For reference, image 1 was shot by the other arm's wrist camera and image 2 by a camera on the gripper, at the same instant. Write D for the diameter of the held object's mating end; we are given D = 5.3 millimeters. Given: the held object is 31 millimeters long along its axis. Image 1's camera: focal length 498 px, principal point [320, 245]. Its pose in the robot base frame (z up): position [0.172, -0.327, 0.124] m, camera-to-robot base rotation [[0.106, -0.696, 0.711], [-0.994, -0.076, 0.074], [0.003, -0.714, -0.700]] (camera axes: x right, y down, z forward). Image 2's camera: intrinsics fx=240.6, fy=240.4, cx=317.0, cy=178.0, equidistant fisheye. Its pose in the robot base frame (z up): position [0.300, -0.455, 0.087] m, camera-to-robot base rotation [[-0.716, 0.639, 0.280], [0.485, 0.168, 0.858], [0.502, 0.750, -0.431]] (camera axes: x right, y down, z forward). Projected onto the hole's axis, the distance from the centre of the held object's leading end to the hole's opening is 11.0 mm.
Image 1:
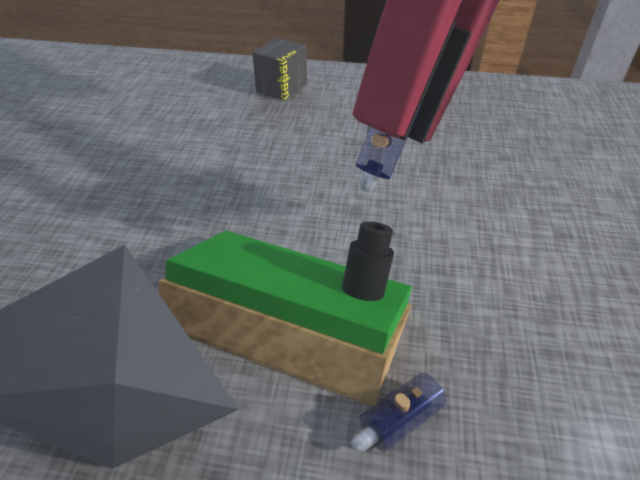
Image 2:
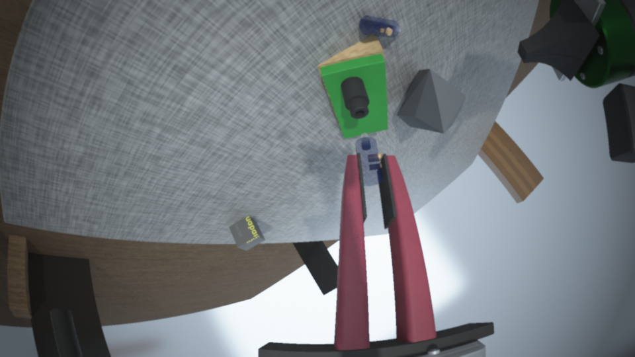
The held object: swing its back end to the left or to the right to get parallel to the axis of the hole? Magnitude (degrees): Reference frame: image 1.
Left, 11°
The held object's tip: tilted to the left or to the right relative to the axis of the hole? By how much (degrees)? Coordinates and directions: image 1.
Left, 11°
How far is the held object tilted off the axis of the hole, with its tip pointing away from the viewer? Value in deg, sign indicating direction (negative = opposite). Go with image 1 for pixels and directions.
-2
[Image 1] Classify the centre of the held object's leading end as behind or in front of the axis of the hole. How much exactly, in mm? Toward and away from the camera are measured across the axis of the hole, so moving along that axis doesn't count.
Behind, 1.6 mm
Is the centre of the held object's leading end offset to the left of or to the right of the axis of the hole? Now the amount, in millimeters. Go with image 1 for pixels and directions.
Left, 6.3 mm
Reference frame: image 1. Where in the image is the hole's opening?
[376, 226]
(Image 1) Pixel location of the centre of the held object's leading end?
[365, 190]
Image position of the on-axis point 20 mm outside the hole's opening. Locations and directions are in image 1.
[389, 168]
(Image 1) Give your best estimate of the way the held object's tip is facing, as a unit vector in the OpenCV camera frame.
[-0.34, 0.88, 0.34]
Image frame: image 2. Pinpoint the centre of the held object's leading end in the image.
[364, 134]
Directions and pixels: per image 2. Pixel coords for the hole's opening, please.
[359, 113]
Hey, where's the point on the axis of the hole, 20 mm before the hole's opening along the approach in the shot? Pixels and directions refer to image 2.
[367, 142]
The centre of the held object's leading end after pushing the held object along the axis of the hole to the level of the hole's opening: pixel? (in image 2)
[360, 119]
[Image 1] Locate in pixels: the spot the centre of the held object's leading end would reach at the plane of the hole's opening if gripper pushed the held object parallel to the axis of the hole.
[358, 221]
